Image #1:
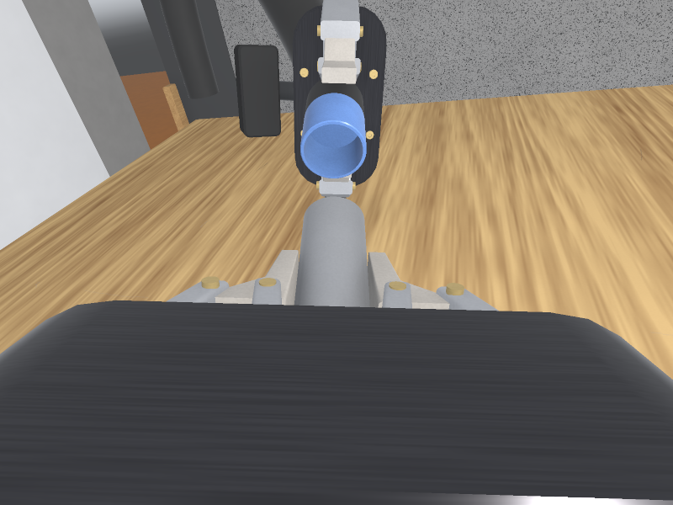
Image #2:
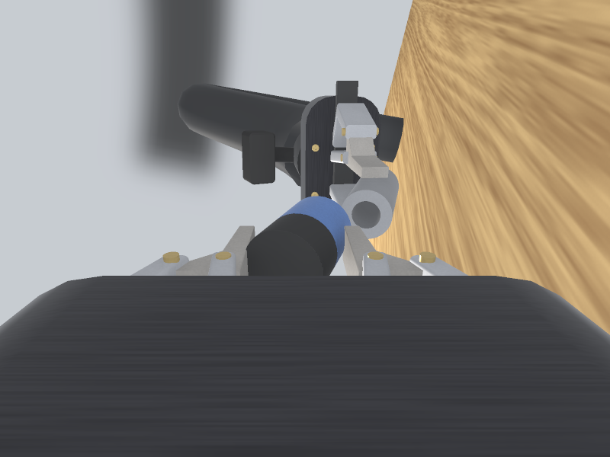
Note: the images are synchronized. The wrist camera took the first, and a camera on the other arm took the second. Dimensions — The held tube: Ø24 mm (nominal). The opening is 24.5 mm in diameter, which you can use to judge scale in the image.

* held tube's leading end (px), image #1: [333, 221]
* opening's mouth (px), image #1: [333, 151]
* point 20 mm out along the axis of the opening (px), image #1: [332, 180]
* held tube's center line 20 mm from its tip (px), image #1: [333, 256]
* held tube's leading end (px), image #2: [365, 215]
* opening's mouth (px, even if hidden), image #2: [319, 227]
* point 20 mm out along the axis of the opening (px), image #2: [331, 213]
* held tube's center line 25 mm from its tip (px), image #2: [372, 200]
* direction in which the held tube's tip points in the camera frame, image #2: [-0.29, 0.34, -0.89]
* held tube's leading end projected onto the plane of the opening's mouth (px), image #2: [354, 234]
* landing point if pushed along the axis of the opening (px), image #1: [335, 181]

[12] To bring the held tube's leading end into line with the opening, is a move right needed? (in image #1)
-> no

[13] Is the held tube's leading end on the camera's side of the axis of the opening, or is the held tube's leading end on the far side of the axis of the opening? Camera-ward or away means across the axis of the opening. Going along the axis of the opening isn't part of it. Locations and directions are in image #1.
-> far side

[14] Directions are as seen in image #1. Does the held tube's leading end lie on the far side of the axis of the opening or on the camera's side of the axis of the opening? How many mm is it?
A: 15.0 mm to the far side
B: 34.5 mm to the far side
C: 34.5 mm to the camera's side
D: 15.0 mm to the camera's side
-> A

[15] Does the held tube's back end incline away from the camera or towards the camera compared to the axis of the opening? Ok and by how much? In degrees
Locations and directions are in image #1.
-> 2° towards

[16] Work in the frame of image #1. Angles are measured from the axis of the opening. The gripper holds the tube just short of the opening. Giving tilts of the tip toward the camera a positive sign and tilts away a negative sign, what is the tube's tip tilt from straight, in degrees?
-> -2°

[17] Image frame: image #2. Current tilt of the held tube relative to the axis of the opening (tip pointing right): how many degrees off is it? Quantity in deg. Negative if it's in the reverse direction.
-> 2

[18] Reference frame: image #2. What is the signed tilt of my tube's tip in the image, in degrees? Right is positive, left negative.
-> 2°
